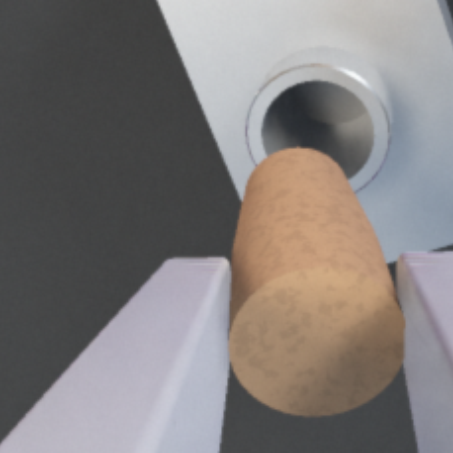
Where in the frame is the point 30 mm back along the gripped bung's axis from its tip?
[315, 326]
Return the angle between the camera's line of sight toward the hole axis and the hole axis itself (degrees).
19°
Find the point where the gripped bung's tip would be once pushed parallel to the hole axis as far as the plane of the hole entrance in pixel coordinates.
[319, 119]
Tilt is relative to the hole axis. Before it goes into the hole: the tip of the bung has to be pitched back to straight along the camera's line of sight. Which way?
Away from the lens
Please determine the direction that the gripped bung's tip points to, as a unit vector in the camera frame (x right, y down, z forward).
[-0.08, -0.52, 0.85]
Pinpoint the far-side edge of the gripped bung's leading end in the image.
[283, 240]
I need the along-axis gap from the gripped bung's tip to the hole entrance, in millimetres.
32.2 mm
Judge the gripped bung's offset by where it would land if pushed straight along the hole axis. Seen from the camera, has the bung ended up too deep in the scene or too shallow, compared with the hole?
Too shallow
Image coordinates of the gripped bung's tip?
[296, 195]
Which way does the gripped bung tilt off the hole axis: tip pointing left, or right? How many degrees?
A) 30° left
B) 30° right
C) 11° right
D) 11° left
D
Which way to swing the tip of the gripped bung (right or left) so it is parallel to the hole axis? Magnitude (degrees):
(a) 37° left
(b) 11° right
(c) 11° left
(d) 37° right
b
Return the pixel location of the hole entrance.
[317, 134]
